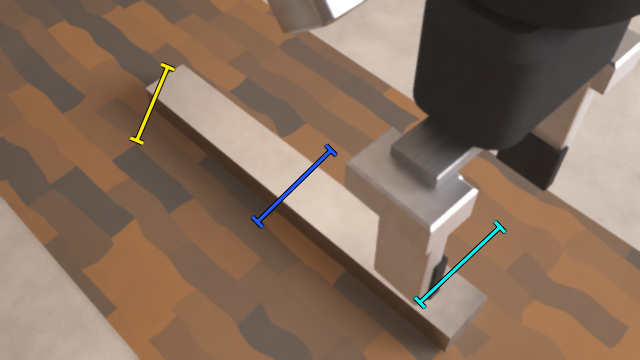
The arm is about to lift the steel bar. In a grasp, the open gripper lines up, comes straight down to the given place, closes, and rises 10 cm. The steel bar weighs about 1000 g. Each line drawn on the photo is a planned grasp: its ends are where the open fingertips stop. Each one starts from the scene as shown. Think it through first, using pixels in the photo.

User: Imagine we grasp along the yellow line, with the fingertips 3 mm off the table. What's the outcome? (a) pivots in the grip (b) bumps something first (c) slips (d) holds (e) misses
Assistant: Open fingertips: (136, 140) and (167, 67)
Way in: clear.
The fingers overlap it by 15 mm from their tips.
They meet a corner or a slope.
That's too steep for friction to hold.
Answer: c

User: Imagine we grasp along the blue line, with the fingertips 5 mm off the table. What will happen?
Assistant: Open fingertips: (257, 221) and (331, 150)
Way in: clear.
The fingers overlap it by 13 mm from their tips.
Width at the pads: 32 mm
Once gripped, the pads press on it about 5° from head-on.
Weight: about 1000 g
Center of mass: (296, 188), 4 mm horizontally from the middle of where it's gripped
The pads can hold that.
Answer: It's held firmly, and lifts cleanly.
